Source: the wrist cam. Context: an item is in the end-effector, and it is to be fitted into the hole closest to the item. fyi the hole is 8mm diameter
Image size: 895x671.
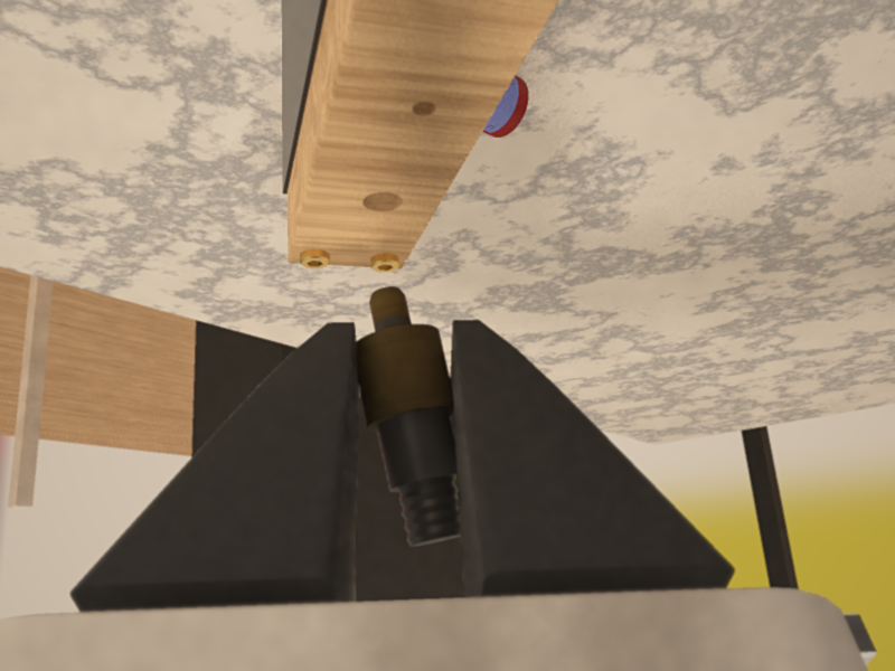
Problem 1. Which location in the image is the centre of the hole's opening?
(382, 202)

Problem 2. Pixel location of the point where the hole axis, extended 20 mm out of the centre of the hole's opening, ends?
(387, 294)

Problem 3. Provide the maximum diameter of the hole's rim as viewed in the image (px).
40

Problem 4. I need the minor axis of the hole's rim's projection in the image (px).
19

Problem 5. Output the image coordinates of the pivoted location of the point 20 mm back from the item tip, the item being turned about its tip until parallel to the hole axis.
(390, 394)

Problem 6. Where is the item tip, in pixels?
(385, 292)

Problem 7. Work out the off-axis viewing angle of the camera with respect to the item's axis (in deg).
69

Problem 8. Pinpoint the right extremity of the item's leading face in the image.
(400, 289)

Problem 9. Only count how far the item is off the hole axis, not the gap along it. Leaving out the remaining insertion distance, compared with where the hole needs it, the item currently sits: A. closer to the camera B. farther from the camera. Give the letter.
A

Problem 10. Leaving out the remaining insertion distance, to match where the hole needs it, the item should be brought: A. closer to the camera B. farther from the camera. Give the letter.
B

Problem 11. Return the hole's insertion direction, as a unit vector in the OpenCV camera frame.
[-0.07, -0.95, 0.30]

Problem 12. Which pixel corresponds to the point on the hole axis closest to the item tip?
(387, 295)

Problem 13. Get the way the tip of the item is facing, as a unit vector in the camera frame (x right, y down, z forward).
[-0.21, -0.94, 0.28]

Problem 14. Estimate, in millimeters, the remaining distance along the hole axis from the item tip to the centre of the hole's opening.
20.2 mm

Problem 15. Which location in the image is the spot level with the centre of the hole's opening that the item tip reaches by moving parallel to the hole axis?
(381, 197)

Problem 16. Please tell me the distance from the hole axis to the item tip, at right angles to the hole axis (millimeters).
1.8
